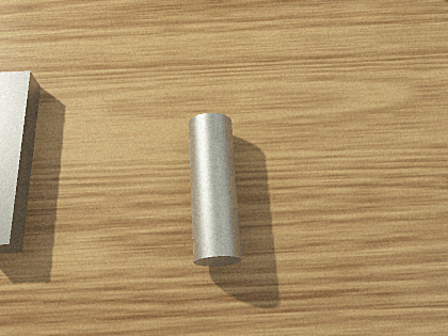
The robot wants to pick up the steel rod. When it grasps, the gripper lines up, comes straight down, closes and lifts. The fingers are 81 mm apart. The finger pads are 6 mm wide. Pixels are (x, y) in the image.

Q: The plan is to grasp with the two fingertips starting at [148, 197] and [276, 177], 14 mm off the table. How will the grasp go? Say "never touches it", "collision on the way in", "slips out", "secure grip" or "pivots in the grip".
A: secure grip
